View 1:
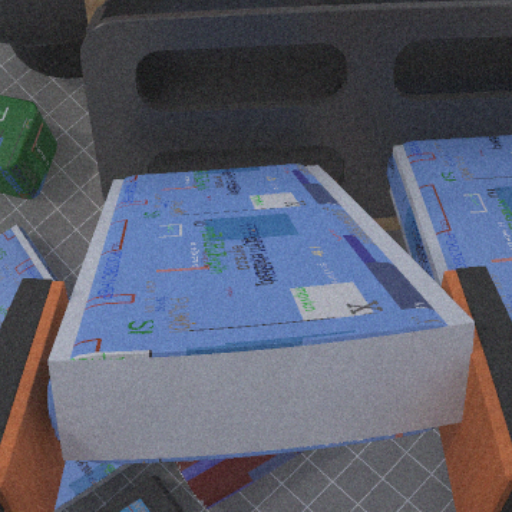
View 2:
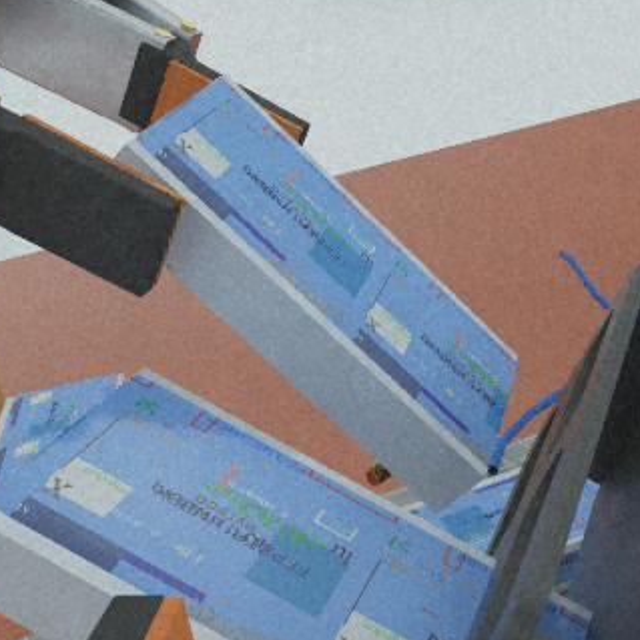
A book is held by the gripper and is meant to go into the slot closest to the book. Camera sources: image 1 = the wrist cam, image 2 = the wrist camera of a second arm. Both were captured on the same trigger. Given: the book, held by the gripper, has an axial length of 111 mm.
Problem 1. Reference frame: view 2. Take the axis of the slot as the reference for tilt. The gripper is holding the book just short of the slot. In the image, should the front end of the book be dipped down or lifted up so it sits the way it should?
up
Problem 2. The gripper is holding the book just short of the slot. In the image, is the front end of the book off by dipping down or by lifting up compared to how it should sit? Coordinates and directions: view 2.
down
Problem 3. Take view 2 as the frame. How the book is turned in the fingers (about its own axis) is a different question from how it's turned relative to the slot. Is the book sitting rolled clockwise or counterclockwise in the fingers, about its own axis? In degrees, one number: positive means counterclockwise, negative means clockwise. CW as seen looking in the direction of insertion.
1
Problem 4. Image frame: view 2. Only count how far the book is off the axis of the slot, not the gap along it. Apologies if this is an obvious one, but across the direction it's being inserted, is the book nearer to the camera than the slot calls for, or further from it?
further
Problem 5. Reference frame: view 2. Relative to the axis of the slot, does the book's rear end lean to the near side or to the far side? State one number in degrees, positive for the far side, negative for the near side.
-17
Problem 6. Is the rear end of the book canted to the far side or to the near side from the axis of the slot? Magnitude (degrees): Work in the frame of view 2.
Near side, 17°
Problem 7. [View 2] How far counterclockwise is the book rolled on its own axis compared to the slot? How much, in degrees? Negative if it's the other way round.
0
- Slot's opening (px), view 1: (246, 175)
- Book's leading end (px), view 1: (216, 201)
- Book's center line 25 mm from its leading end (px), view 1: (222, 226)
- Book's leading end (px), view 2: (480, 428)
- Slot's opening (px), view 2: (524, 479)
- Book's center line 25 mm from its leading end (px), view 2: (412, 364)
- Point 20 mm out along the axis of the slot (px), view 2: (455, 442)
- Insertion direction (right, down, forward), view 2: [0.88, 0.47, -0.06]
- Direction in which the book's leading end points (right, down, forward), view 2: [0.70, 0.69, 0.20]
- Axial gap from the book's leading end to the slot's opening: 15.9 mm
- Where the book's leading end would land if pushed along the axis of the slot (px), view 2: (534, 457)
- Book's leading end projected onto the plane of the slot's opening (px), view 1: (218, 171)
